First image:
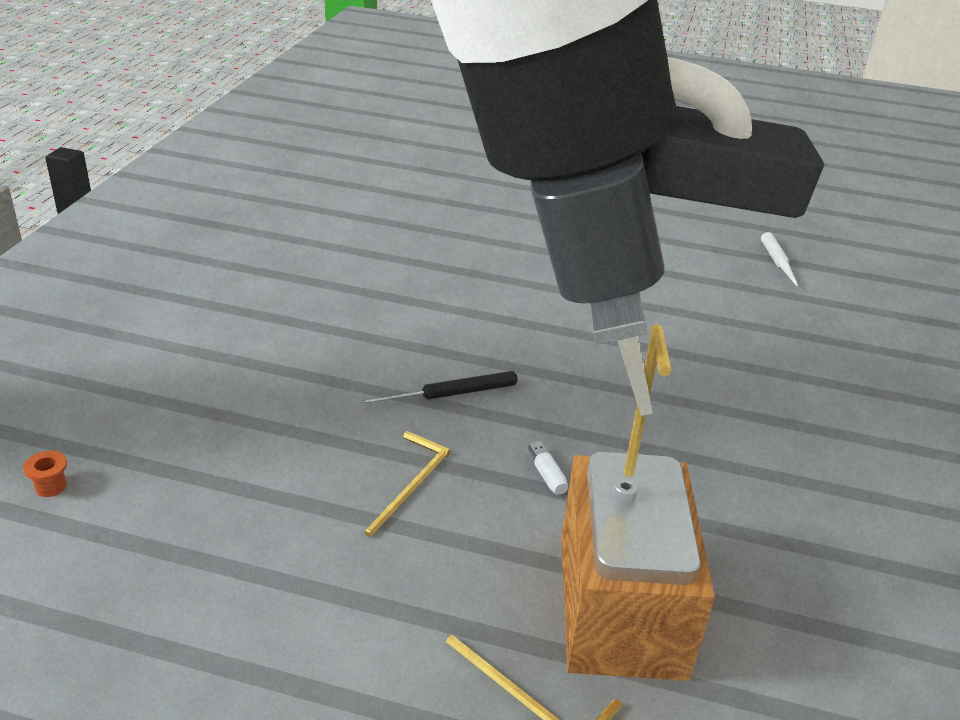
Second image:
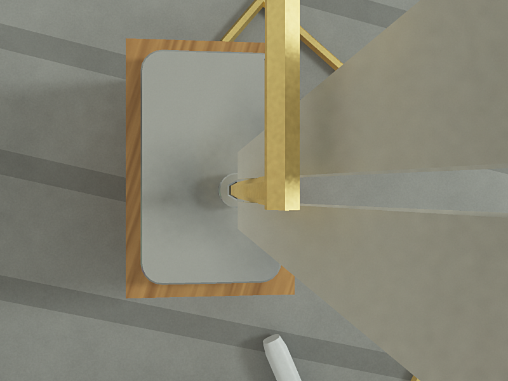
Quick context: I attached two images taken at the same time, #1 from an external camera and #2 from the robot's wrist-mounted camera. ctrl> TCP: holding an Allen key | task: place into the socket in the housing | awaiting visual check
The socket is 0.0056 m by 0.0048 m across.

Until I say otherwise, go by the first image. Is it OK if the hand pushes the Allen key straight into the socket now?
Yes. It's lined up and straight, so guide it straight in.
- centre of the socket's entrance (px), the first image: (626, 485)
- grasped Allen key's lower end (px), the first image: (628, 473)
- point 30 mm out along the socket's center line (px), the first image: (636, 437)
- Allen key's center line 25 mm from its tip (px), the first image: (636, 433)
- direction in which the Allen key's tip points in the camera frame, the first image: [-0.06, 0.81, 0.58]
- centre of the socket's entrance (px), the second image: (236, 190)
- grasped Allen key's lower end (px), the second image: (238, 190)
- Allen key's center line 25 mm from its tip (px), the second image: (245, 190)
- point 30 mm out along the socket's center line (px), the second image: (244, 190)
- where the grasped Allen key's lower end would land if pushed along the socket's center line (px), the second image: (236, 190)
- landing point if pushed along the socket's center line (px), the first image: (626, 485)
